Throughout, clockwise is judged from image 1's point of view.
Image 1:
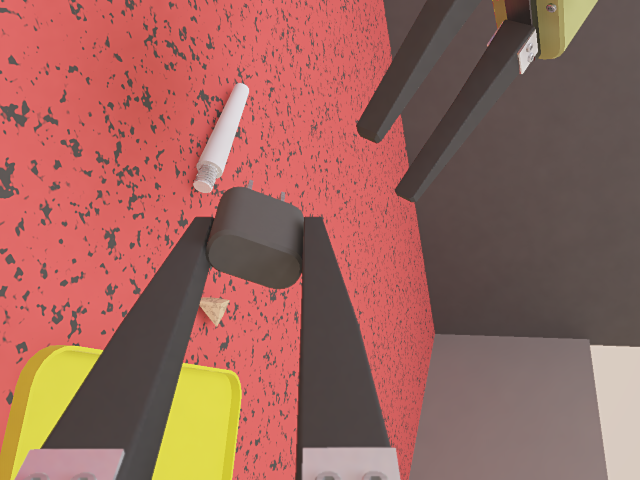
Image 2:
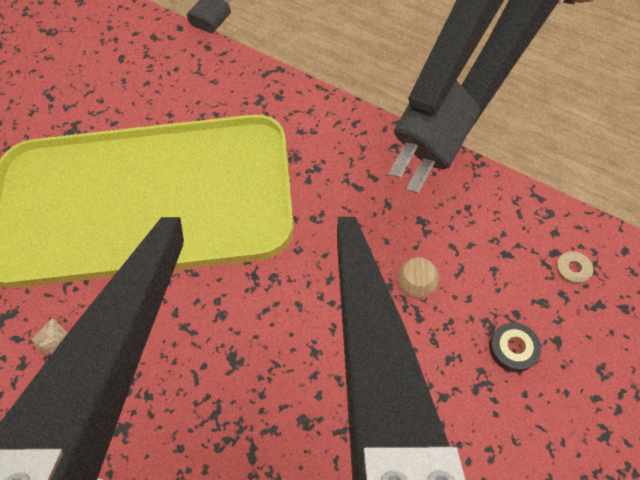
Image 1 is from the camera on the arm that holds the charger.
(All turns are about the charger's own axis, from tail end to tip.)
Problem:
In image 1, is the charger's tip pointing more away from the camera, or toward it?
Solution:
away
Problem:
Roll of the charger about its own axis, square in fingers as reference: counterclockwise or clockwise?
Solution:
clockwise
